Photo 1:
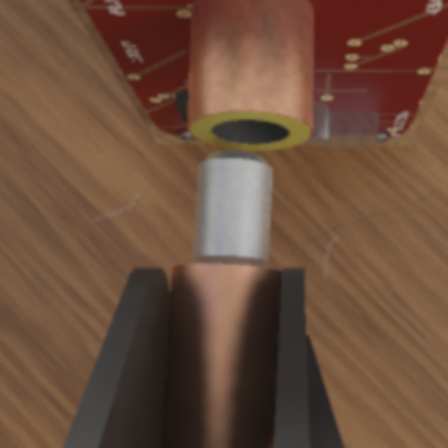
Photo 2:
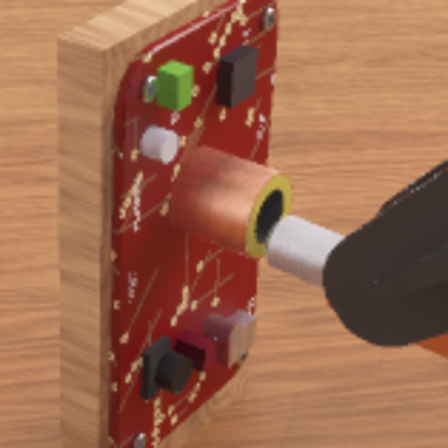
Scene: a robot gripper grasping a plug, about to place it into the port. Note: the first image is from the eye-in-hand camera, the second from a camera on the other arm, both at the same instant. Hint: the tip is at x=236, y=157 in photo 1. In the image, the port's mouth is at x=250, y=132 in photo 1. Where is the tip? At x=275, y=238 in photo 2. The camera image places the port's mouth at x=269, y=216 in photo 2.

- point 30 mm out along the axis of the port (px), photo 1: x=245, y=386
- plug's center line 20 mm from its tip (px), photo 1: x=227, y=321
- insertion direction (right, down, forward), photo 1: [0.01, -0.99, 0.14]
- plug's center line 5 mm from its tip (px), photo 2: x=300, y=249
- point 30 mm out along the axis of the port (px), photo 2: x=434, y=275
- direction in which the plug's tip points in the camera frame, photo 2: [-0.82, -0.40, 0.41]
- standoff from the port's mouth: 2 mm
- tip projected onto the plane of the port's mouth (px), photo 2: x=262, y=233
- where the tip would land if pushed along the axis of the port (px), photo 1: x=236, y=138
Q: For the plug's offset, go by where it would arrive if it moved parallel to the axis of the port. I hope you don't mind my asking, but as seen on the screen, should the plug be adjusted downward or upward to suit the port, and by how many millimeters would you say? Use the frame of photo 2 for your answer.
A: Upward, 3 mm
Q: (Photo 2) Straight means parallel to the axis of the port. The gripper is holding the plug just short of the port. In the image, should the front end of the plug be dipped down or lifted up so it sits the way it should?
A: down
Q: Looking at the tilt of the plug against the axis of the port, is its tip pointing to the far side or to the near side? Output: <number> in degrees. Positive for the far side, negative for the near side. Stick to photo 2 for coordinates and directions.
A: 1
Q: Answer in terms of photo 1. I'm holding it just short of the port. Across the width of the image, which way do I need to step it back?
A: To the right.
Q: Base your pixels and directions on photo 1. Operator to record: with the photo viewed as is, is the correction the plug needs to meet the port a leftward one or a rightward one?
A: Rightward
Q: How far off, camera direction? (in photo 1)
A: 3 mm too far from the camera.
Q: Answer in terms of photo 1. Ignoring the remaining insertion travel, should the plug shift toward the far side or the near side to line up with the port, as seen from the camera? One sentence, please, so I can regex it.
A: It should shift toward the near side.
